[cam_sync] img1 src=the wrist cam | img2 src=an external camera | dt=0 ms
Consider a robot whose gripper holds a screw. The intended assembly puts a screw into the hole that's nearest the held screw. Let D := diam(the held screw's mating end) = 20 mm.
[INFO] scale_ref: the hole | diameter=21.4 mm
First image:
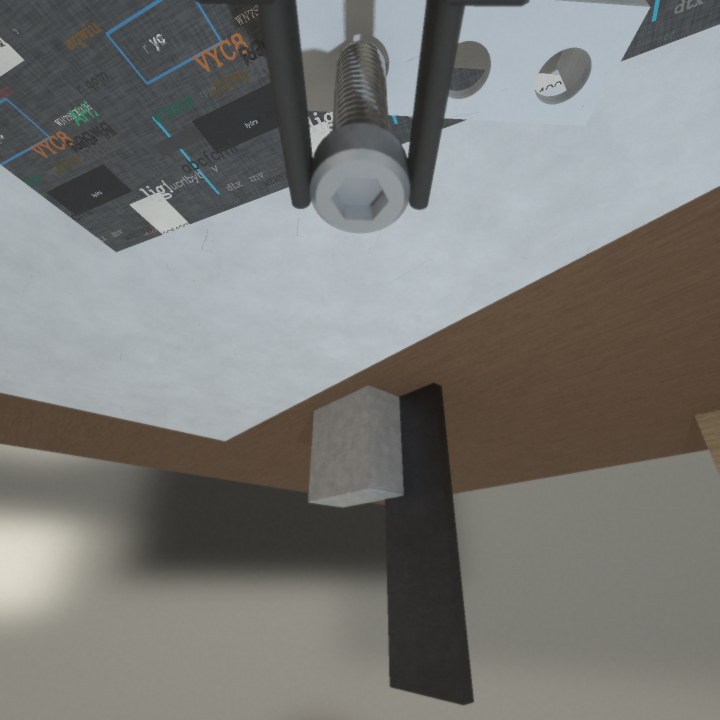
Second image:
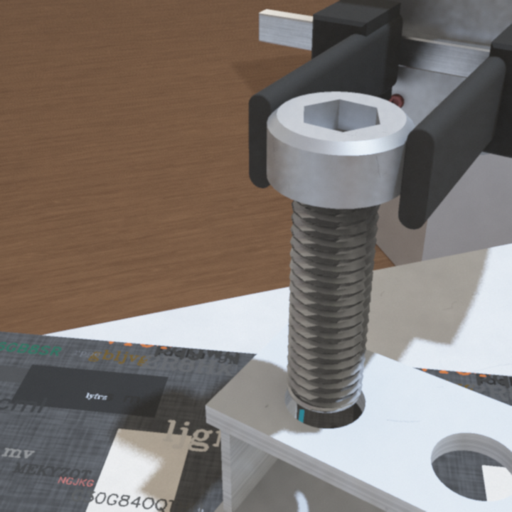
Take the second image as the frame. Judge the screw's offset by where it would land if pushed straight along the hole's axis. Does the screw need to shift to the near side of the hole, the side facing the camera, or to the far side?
near

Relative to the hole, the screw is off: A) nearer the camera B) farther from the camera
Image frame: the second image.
B

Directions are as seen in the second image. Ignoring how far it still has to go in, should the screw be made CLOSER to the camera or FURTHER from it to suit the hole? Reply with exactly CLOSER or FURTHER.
CLOSER
